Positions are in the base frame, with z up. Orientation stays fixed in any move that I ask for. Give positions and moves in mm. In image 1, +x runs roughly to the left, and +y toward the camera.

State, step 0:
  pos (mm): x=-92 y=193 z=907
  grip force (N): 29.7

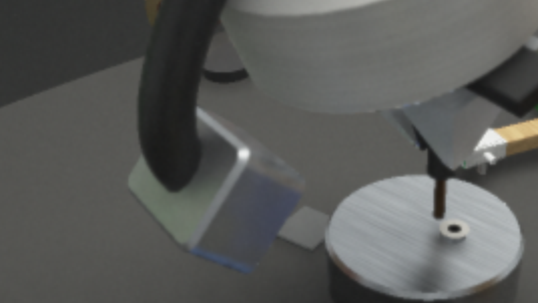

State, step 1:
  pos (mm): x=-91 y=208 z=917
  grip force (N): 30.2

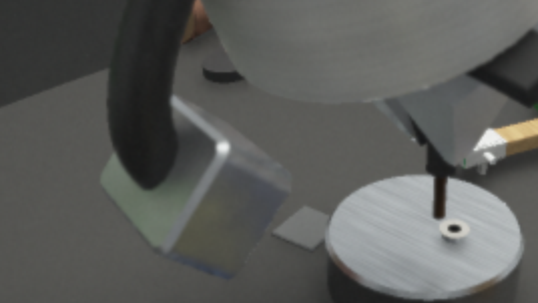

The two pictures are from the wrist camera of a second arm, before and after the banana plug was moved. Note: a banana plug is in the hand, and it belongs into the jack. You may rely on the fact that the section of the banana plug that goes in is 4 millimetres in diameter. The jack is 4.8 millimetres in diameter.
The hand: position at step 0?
x=-92 y=193 z=907
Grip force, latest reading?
30.2 N
